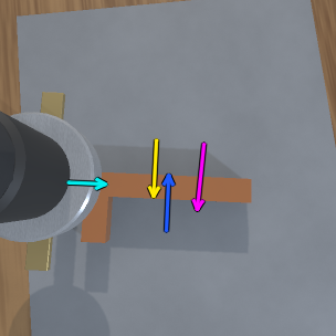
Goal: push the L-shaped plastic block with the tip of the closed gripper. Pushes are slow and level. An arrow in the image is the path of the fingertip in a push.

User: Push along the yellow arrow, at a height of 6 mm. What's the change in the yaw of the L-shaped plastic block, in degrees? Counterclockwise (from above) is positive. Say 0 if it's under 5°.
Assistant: 0
